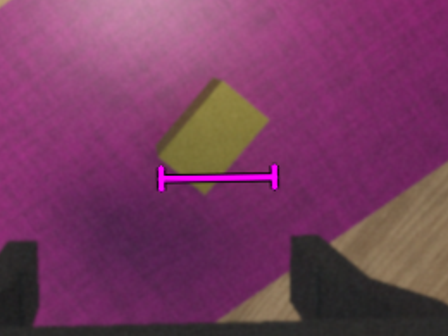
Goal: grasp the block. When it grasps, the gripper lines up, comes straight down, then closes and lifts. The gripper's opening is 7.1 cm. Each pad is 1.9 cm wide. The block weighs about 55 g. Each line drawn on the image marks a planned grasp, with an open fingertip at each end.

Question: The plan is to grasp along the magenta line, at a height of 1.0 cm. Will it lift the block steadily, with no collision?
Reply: No.
